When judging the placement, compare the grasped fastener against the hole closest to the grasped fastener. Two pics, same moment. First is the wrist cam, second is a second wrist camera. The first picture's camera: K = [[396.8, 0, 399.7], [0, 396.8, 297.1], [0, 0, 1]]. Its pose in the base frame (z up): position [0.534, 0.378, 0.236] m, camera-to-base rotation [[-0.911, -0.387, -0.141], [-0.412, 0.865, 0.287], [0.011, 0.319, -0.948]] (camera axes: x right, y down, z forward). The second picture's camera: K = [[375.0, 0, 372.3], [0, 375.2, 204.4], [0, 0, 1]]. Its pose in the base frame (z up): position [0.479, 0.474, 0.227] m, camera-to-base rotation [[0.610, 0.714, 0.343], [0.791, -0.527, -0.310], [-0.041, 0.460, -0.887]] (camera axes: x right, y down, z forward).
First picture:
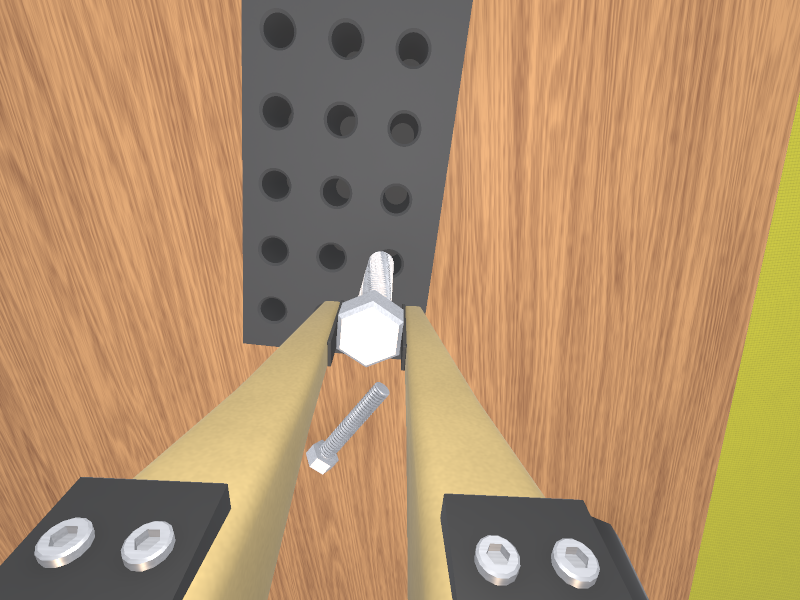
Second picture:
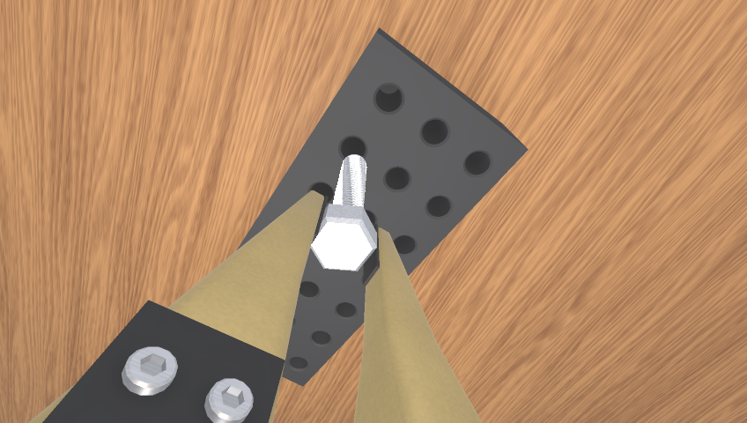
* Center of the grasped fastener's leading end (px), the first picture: (380, 263)
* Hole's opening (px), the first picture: (388, 264)
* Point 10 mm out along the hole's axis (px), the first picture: (388, 269)
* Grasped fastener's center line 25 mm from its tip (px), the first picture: (378, 280)
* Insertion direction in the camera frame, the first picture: [-0.01, -0.32, 0.95]
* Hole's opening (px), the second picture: (352, 149)
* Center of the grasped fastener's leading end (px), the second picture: (354, 165)
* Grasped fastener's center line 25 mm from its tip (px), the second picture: (351, 185)
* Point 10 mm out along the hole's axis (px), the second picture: (351, 156)
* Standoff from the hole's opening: 10.4 mm
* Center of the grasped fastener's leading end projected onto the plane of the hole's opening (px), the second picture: (356, 157)
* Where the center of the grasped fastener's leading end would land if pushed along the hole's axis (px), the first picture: (381, 258)
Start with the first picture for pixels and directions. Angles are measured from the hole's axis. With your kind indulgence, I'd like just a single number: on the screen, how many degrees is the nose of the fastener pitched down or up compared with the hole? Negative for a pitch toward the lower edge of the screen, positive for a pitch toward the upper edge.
+3°
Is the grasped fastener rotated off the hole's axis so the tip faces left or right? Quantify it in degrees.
1° right
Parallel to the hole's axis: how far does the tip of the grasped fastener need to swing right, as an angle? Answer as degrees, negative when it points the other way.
-1
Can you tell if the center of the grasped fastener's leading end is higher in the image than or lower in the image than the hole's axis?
Higher
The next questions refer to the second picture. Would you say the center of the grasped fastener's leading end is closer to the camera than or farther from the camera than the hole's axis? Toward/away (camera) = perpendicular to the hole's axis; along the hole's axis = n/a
Farther
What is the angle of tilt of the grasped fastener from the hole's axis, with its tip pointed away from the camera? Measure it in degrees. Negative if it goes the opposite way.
3
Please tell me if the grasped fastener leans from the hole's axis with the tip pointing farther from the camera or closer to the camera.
Farther
